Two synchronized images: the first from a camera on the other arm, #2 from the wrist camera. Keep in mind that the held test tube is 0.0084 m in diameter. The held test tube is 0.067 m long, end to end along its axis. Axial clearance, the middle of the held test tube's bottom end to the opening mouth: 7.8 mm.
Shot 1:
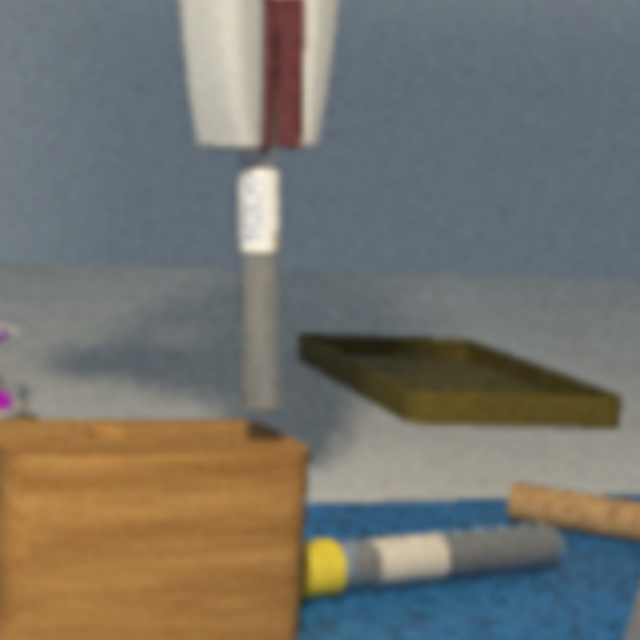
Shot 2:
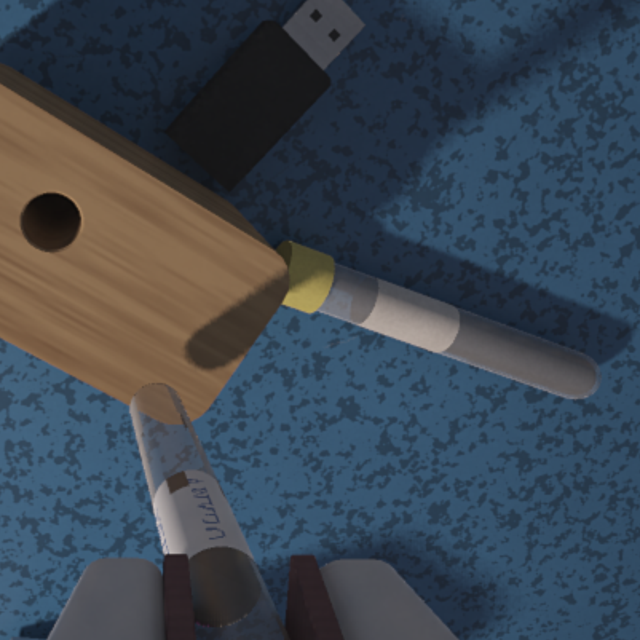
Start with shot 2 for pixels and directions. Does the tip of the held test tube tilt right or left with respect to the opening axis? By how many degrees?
left, 2°
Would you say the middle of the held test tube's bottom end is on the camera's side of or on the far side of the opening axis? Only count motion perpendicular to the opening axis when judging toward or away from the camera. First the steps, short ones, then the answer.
Shot 2: tip at [155, 405], opening at [51, 222]
Shot 1: tip at [263, 410], opening at [108, 432]
Let g be the gap along the axis, d the offset away from shot 2's camera, and s the offset to the right in shot 2
s ≈ 14.4 mm
In shot 2 it looks 25.9 mm out along the axis: 0.23 g + 0.94 d - 0.26 s = 25.9
In shot 1 it looks 6.3 mm out along the axis: 0.98 g - 0.12 d + 0.15 s = 6.3
Solving: g = 7.9 mm, d = 29.6 mm
Final answer: far side
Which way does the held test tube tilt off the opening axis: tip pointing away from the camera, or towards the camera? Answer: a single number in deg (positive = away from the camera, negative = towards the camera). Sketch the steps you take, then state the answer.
If it were straight, the held test tube would be seen about 28° from end-on
It's seen about 21° from end-on
Its rear end leans 28 - 21 = 7° towards the camera, so its tip points away from the camera
Final answer: 7
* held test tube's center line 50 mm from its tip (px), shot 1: [258, 173]
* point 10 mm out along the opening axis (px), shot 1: [111, 386]
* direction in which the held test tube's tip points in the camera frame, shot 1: [0.02, 1.00, -0.06]
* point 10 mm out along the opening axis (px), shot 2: [48, 237]
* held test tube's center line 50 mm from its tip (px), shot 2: [217, 585]
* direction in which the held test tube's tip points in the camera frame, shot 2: [-0.09, -0.18, 0.98]
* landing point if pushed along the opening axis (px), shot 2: [151, 384]
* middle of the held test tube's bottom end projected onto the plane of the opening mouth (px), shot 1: [260, 447]
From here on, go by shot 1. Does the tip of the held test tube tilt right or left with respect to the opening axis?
right
